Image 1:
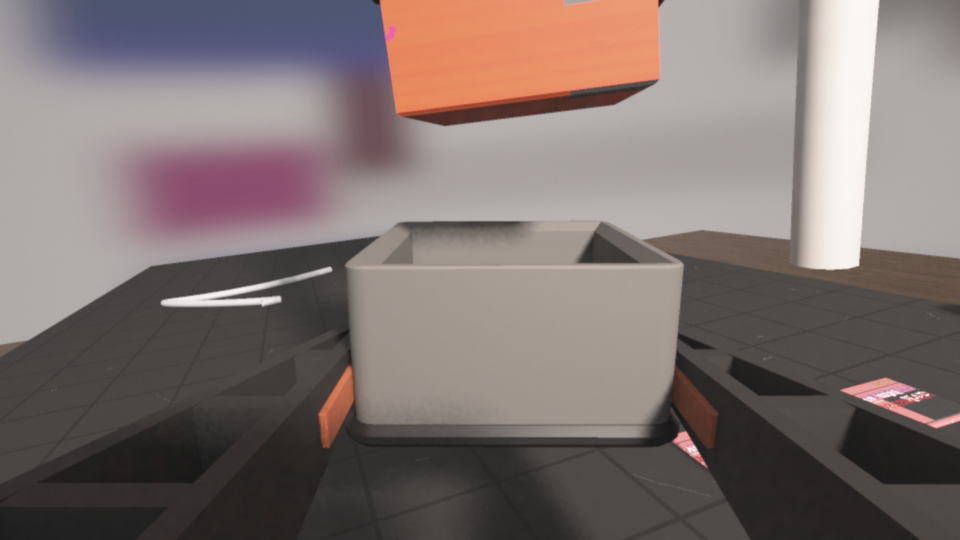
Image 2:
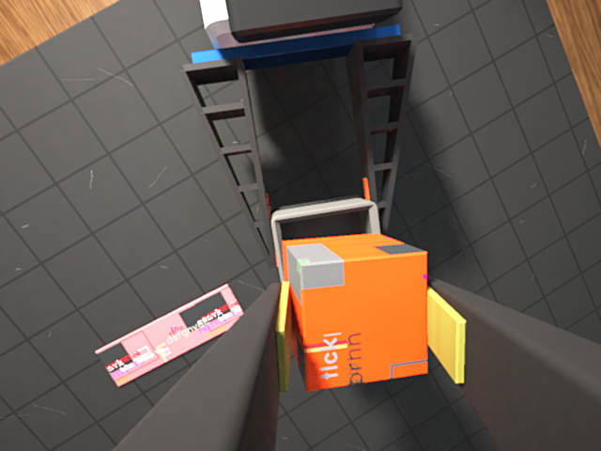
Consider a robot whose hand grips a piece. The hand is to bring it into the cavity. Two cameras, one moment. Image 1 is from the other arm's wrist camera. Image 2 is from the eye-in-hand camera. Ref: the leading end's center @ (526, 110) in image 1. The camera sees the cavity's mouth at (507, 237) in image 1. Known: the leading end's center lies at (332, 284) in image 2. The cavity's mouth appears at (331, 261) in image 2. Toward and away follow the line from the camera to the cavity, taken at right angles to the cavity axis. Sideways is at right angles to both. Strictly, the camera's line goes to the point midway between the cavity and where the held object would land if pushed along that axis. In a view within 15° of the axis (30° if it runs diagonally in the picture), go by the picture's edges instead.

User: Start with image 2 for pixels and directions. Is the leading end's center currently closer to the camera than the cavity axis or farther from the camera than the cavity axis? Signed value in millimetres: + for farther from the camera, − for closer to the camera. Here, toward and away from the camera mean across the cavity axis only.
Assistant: 2

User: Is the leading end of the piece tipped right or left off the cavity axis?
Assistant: Left

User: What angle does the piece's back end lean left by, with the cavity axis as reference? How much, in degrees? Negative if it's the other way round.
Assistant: -6

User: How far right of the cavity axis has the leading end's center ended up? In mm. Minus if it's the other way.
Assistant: -4

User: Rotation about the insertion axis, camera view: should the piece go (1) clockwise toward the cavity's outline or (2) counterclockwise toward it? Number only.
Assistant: 2

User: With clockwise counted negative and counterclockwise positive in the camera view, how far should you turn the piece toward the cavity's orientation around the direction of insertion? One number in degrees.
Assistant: +6°
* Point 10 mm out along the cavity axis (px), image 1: (507, 184)
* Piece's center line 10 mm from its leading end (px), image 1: (521, 52)
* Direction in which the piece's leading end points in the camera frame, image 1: [0.11, 0.97, 0.23]
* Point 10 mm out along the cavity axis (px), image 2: (334, 266)
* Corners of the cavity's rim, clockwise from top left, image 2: (279, 224), (370, 209), (380, 296), (293, 311)
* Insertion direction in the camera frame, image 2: [-0.07, -0.14, 0.99]
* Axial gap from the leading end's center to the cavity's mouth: 23 mm
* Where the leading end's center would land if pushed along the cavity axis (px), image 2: (324, 269)
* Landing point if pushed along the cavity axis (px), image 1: (524, 234)

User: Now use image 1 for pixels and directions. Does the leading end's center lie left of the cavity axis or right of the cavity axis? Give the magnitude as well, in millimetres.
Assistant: 3 mm right
